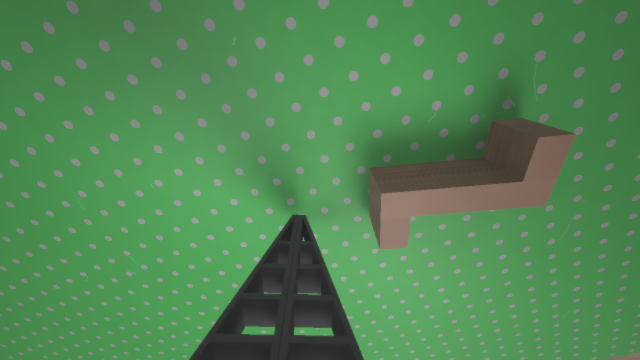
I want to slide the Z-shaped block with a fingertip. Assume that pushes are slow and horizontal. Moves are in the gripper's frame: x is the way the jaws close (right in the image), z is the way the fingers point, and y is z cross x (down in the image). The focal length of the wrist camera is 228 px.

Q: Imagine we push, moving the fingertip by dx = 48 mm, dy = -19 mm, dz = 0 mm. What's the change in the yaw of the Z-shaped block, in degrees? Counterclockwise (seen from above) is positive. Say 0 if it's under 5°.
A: 0
